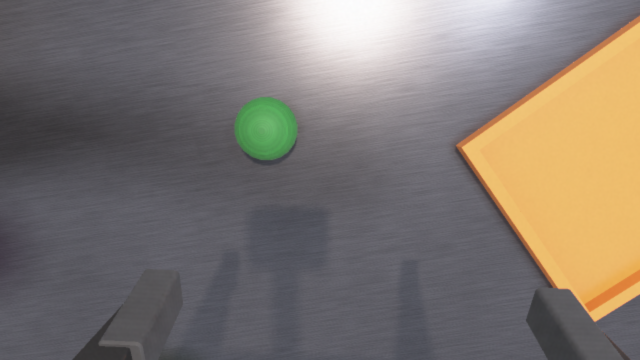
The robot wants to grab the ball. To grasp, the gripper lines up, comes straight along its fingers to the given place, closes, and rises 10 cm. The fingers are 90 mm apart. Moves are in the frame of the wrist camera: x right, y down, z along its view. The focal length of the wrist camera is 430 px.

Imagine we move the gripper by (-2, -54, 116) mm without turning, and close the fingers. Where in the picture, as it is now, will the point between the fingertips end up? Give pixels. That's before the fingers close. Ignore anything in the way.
(334, 134)

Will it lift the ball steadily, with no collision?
No

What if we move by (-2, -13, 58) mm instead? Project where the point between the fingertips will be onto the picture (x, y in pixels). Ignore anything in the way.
(338, 223)

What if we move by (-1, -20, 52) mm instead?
(340, 205)

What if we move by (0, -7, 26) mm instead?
(348, 253)
